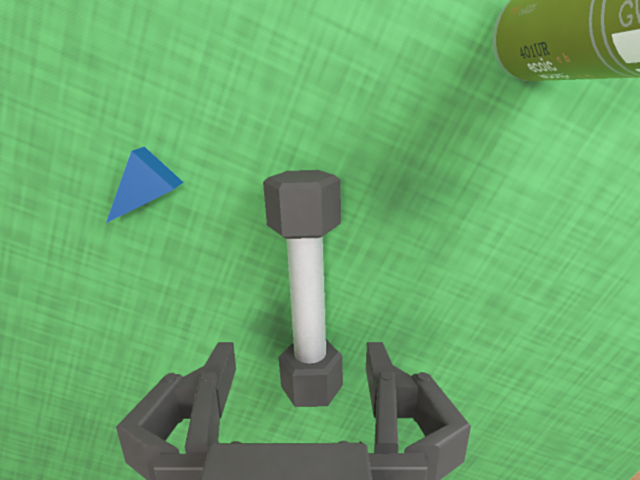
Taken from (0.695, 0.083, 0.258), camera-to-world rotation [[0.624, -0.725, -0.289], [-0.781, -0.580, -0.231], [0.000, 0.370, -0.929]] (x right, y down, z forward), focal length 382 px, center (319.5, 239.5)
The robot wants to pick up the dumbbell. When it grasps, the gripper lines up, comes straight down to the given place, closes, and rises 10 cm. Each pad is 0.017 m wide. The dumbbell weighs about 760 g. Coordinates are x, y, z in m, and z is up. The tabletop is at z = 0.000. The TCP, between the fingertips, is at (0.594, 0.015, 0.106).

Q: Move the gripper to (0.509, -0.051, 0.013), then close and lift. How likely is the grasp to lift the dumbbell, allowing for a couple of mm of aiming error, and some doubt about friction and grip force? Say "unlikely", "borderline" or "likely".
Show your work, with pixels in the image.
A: Open fingertips: (267, 388) and (345, 388)
Their height above the table: 0.013 m
Way in: clear.
The fingers overlap it by 0.028 m from their tips.
They meet a corner or a slope.
That's too steep for friction to hold.
Answer: unlikely

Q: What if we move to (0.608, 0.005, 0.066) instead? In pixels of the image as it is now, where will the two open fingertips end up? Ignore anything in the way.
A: (276, 303) and (386, 303)

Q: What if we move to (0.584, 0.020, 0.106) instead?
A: (215, 364) and (345, 363)
